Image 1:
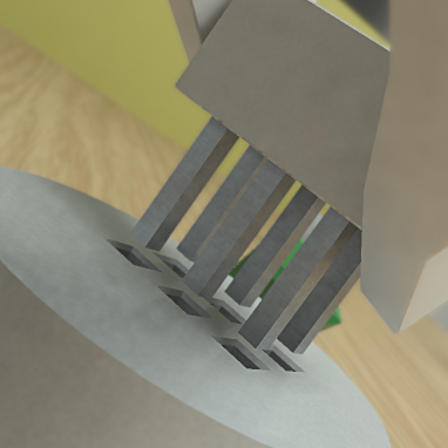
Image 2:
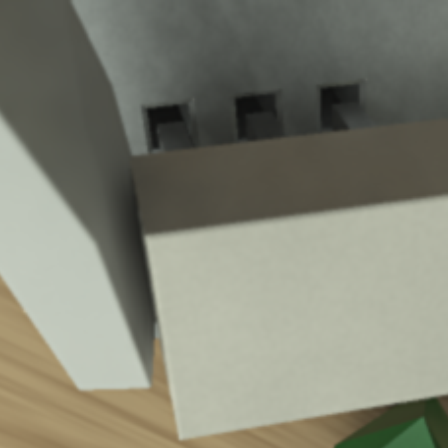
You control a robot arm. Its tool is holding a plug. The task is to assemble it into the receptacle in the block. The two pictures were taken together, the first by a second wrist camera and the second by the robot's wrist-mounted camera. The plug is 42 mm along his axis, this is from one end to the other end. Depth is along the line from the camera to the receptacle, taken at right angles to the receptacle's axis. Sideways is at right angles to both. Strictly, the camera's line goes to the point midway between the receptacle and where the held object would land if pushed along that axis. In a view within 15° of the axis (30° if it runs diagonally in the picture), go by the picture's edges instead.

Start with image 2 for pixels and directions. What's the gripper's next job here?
It's lined up and straight, so slide it straight in.
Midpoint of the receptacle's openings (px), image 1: (207, 306)
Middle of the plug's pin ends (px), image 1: (217, 295)
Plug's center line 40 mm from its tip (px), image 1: (376, 76)
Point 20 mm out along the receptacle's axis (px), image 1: (283, 199)
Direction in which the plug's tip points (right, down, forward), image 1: [-0.59, 0.80, 0.11]
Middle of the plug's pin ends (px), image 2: (262, 169)
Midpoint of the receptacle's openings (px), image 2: (260, 160)
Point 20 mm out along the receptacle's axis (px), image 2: (292, 221)
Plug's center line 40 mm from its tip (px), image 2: (333, 314)
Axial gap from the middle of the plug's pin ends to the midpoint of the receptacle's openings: 2.4 mm
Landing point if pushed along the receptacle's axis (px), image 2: (259, 162)
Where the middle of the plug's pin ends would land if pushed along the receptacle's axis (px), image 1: (209, 307)
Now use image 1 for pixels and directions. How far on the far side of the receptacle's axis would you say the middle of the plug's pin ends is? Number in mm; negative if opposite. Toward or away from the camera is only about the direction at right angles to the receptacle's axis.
0.1
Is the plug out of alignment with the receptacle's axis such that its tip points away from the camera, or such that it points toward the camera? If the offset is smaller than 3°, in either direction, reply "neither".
neither
